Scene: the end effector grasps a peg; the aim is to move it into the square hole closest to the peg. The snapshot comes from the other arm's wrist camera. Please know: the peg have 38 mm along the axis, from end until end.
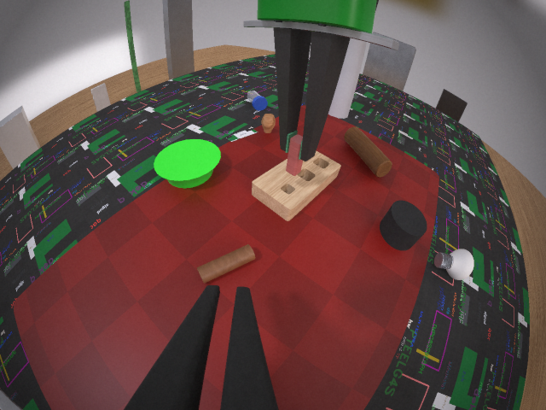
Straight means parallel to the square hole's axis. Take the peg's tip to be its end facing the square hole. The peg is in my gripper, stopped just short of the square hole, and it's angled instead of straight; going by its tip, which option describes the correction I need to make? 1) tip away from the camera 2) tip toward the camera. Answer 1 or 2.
2

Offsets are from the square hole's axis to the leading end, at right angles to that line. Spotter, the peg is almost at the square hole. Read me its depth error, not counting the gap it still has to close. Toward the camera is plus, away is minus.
-2.5 mm

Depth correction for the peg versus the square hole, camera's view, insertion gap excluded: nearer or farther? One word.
nearer
